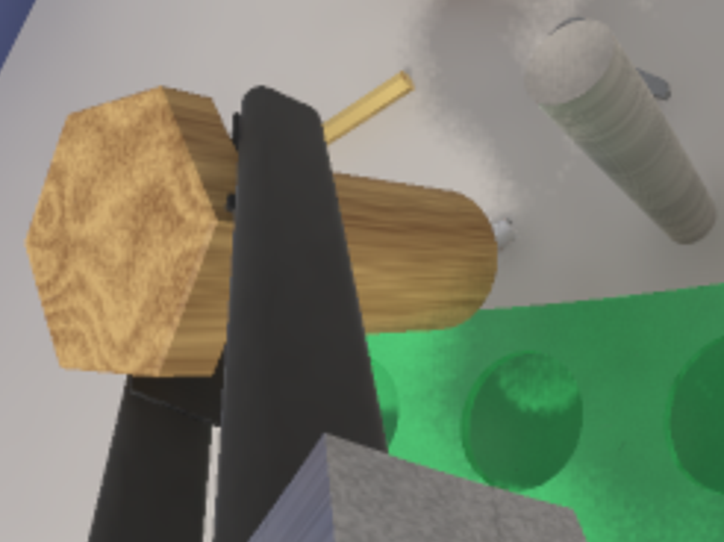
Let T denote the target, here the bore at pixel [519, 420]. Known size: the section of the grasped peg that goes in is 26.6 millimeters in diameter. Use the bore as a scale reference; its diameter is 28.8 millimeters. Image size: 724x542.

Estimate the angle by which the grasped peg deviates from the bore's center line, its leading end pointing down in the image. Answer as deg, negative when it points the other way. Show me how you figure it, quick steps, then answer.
Leading end at [442, 259]
50 mm back along its center line: [255, 248]
If it were straight, that would be at [246, 185]
The difference has a component of 59.0 px down in the image
At about 6.59 px/mm, that's 59.0 / 6.59 = 9.0 mm
Its tail end leans asin(9.0 / 50) = 10° that way, so its leading end points up in the image
Answer: -10

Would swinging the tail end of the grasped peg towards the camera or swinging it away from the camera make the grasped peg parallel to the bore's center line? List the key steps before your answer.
If it were straight, the grasped peg would be seen about 39° from end-on
It's seen about 33° from end-on
Its tail end leans 39 - 33 = 6° towards the camera, so its leading end points away from the camera
Answer: Away

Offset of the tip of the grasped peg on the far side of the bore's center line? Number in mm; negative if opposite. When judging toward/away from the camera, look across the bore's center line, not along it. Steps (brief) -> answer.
Leading end at [442, 259], bore at [519, 420]
Gap along the axis ≈ 24.9 mm
Pushed straight in, it lands at [512, 284]
Its miss has a component of 45.1 px away from the camera
Scale that way ≈ 4.04 px/mm
Offset = 45.1 / 4.04 = 11.2 mm
Answer: 11.2
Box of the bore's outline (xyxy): [460, 351, 583, 491]
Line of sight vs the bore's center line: 32°
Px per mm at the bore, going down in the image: 5.0
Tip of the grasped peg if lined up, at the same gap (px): [446, 410]
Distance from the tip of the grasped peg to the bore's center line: 28.9 mm
